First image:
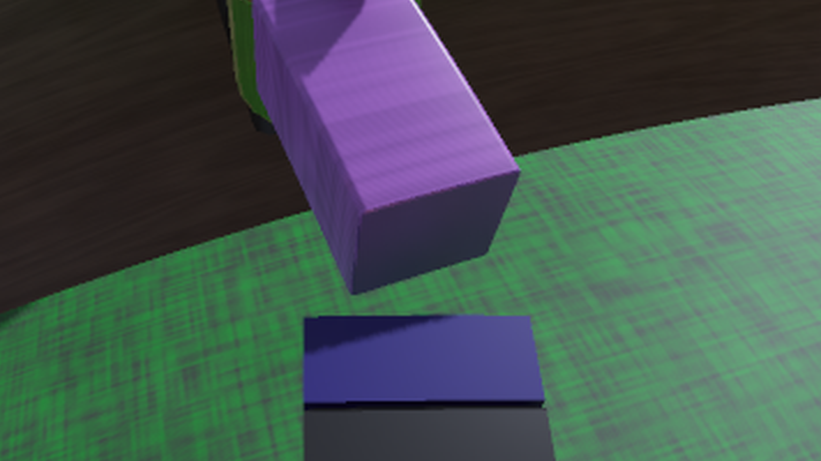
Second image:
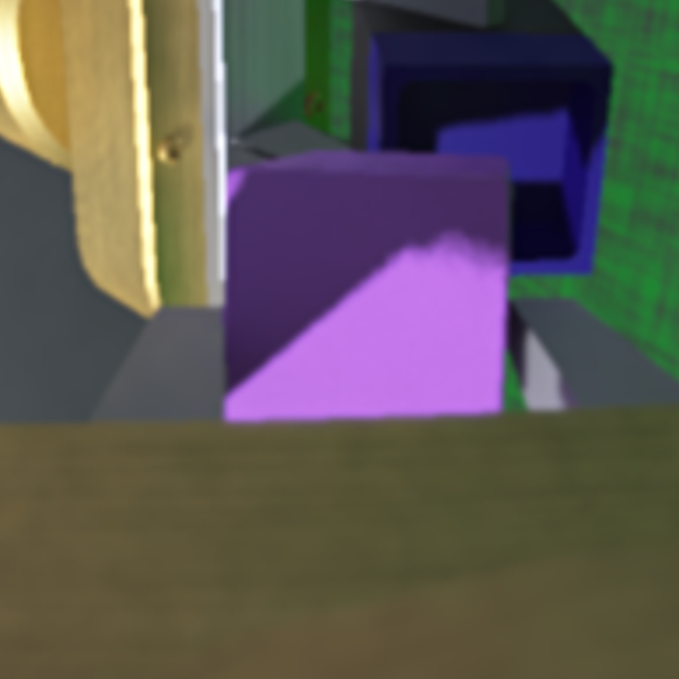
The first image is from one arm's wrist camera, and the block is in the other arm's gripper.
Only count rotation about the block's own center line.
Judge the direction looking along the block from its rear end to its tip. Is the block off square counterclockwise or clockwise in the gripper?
clockwise
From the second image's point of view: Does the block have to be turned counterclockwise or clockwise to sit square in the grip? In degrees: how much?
counterclockwise, 2 deg
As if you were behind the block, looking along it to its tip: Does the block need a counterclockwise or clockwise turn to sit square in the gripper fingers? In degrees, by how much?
counterclockwise, 2 deg
